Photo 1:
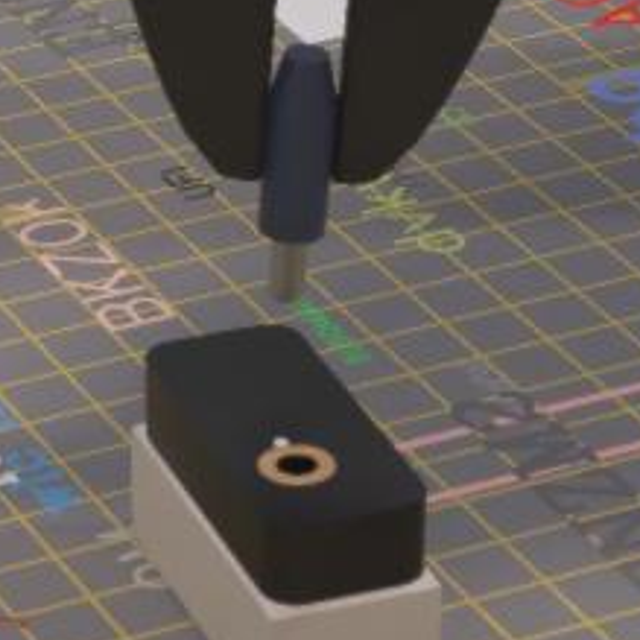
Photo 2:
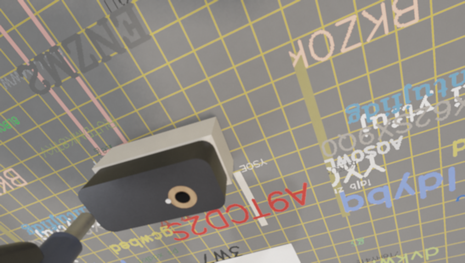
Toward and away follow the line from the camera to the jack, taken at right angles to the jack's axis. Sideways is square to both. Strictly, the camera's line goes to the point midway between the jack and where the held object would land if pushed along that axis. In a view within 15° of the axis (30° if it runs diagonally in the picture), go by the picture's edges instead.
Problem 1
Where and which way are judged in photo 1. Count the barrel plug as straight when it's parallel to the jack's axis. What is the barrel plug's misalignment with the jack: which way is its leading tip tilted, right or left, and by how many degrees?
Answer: Left, 4 degrees
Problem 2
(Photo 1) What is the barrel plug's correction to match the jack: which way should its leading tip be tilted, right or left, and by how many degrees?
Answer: Right, 4 degrees
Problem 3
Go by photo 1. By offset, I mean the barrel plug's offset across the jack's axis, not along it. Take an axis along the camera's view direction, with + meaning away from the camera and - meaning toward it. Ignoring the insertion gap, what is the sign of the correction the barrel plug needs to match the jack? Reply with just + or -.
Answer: -
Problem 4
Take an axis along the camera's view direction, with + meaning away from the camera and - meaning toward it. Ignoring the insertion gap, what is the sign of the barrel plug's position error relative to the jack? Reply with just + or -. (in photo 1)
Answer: +
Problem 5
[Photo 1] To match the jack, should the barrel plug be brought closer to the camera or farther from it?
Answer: Closer
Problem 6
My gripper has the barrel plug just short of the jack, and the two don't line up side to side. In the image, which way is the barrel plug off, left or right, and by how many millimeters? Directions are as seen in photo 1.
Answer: Left, 1.8 mm
